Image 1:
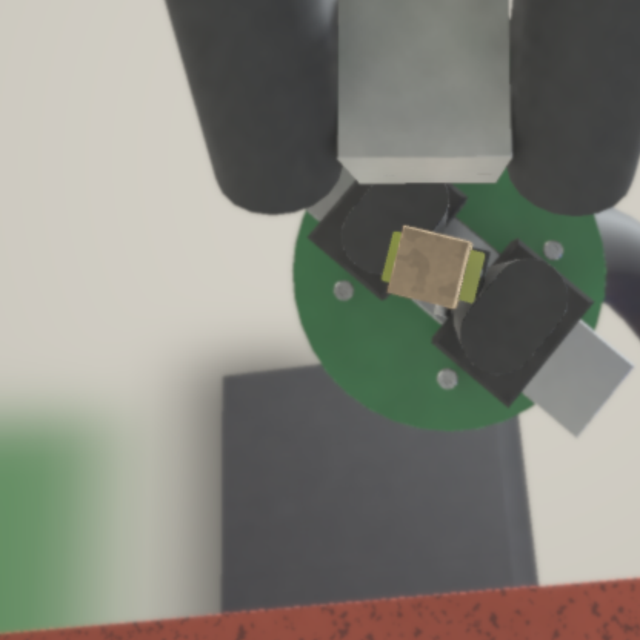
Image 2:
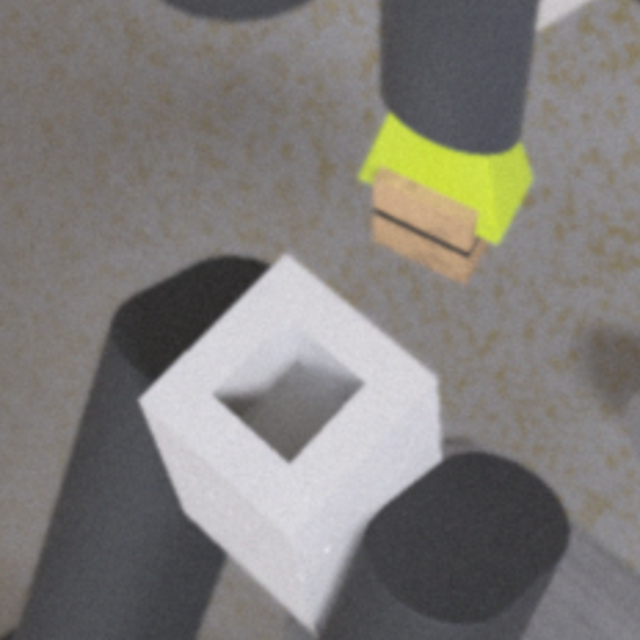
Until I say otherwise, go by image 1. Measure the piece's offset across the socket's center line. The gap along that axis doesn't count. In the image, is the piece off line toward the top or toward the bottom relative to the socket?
Toward the bottom

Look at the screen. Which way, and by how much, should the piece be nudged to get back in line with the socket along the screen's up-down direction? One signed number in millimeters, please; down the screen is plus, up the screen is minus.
-17.0 mm

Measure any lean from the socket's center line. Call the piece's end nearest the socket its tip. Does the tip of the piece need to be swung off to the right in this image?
Yes.

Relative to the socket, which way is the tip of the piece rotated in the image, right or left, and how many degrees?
Left, 3.6 degrees

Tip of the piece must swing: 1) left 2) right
2
